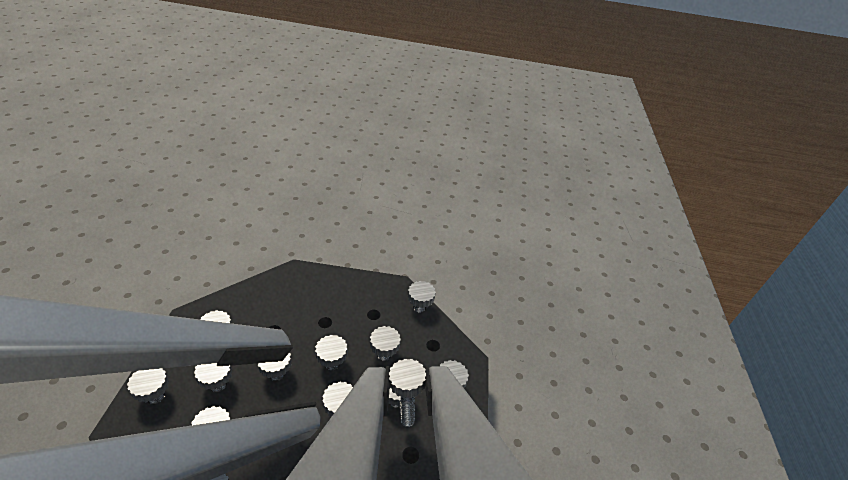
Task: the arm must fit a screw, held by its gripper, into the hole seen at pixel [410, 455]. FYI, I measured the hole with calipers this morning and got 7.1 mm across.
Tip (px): (407, 420)
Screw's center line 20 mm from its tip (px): (407, 392)
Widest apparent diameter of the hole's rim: 17 px
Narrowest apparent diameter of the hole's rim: 17 px
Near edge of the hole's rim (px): (409, 463)
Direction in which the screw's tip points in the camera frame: [-0.02, 0.79, 0.62]
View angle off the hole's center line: 24°
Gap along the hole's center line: 8.1 mm
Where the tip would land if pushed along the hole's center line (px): (406, 429)
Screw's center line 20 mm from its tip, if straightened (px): (411, 396)

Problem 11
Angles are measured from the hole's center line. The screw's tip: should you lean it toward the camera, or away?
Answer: away

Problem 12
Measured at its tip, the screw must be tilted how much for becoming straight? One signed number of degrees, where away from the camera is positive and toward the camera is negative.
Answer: +3°

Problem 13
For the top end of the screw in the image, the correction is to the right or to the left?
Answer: right

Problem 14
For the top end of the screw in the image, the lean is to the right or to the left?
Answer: left

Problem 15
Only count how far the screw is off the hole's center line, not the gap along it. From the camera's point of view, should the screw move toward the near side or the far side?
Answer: Toward the near side.

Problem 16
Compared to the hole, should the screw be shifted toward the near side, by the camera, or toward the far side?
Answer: Toward the near side, 10.4 mm.

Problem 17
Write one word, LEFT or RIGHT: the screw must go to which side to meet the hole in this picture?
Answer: RIGHT

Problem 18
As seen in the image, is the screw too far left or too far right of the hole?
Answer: Too far left
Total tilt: 6°
